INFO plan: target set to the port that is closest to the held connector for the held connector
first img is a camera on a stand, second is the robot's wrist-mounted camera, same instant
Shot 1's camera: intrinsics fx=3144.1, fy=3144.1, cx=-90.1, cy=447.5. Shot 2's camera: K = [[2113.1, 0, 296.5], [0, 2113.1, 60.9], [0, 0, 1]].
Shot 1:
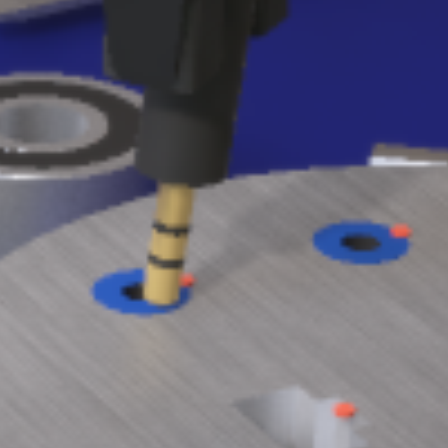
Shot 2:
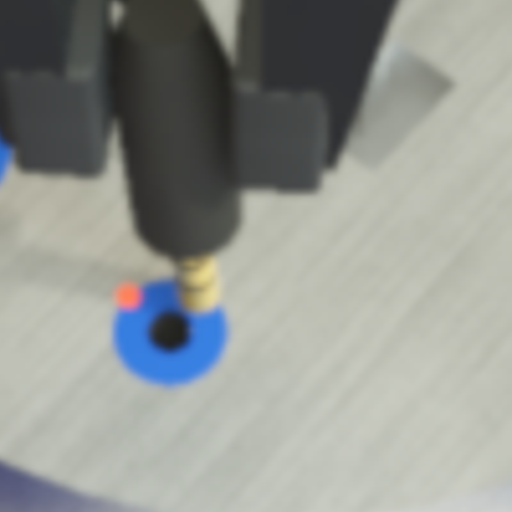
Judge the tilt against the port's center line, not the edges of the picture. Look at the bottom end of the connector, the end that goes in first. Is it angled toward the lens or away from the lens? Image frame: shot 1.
toward
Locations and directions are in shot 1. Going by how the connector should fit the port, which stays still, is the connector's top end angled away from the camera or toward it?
The top end is angled 2 degrees away from the camera.
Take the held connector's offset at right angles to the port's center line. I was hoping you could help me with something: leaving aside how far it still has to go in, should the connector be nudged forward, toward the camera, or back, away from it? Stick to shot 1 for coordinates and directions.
back
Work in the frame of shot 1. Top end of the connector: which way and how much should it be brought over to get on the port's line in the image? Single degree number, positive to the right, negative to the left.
-6°
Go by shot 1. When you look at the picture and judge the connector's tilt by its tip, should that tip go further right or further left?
The tip should go further right.
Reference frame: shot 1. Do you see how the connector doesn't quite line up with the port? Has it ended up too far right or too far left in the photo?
It's ended up too far right.
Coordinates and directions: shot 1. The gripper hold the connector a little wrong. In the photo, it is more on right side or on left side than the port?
Right side
